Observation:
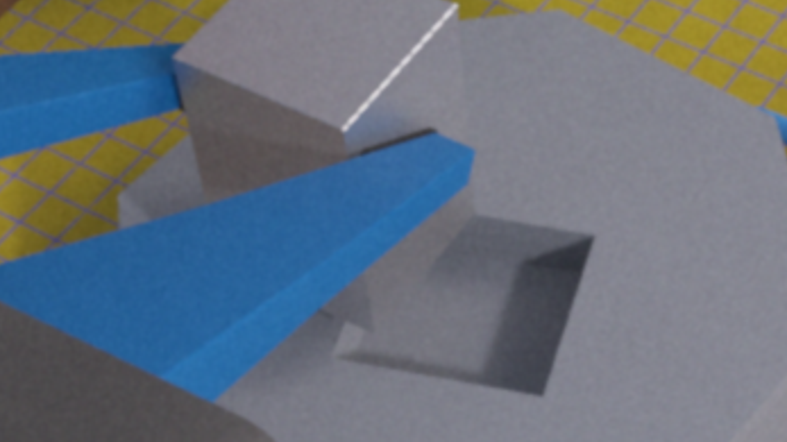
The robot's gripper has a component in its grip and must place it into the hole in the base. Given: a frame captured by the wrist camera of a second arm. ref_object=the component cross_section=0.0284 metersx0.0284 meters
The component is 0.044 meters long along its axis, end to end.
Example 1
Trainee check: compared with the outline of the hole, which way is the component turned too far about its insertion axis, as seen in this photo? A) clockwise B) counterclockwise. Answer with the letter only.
A
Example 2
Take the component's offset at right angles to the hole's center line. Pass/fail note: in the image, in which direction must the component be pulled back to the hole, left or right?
Right
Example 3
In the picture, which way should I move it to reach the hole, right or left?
right
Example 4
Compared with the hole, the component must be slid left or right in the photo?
Right
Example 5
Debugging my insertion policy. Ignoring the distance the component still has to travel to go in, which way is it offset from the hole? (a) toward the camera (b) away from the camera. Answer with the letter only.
b
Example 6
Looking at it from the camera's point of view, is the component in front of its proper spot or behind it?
behind
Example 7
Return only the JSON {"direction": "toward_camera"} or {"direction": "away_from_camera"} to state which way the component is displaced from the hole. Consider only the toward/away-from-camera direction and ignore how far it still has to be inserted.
{"direction": "away_from_camera"}
